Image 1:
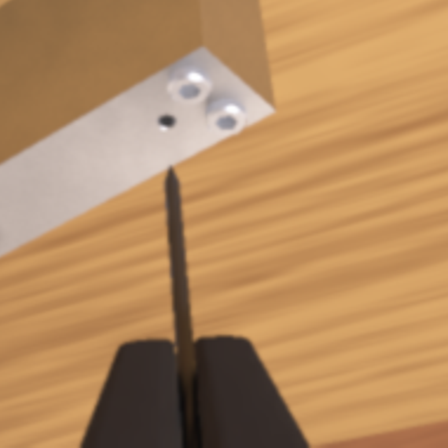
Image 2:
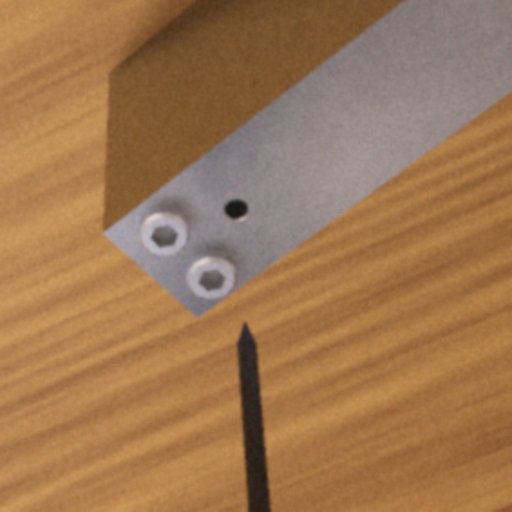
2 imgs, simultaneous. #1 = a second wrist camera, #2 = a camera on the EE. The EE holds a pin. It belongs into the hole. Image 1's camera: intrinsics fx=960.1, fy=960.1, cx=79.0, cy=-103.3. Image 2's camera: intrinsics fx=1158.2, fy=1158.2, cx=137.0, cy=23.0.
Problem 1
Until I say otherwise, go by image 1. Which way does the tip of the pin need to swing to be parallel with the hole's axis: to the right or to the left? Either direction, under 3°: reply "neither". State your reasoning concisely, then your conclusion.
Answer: Tip at (170, 165)
30 mm back along its center line: (188, 394)
If it were straight, that would be at (177, 410)
The difference has a component of 10.8 px to the right
At about 10.23 px/mm, that's 10.8 / 10.23 = 1.1 mm
Its rear end leans asin(1.1 / 30) = 2° that way, so its tip points to the left
=> neither

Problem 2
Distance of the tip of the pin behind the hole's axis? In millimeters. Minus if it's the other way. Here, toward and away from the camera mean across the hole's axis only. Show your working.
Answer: Image 1: tip at (170, 165), hole at (166, 121)
Image 2: tip at (245, 323), hole at (236, 210)
Let g be the gap along the axis, d the offset away from image 1's camera, and s the offset to the right in image 1
s ≈ 0.3 mm
In image 1 it looks 5.3 mm out along the axis: 0.75 g + 0.66 d = 5.3
In image 2 it looks 11.3 mm out along the axis: 0.56 g - 0.82 d - 0.07 s = 11.3
Solving: g = 12.0 mm, d = -5.6 mm
=> -5.6

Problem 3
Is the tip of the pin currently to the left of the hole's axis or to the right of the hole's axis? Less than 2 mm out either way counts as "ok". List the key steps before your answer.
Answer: Tip at (170, 165), hole at (166, 121)
Gap along the axis ≈ 11.9 mm
Pushed straight in, it lands at (168, 93)
Its miss has a component of 2.2 px to the right
Scale that way ≈ 7.37 px/mm
Offset = 2.2 / 7.37 = 0.3 mm
=> ok

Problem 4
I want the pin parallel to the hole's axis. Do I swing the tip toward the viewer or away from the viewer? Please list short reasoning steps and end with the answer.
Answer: If it were straight, the pin would be seen about 51° from end-on
It's seen about 46° from end-on
Its rear end leans 51 - 46 = 5° toward the viewer, so its tip points away from the viewer
=> Toward
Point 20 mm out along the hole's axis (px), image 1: (170, 249)
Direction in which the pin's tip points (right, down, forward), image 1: [0.02, -0.50, 0.86]
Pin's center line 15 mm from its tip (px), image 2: (254, 443)
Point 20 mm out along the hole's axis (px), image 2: (254, 331)
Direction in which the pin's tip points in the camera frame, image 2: [0.02, -0.50, 0.86]
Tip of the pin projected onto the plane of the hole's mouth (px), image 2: (235, 253)
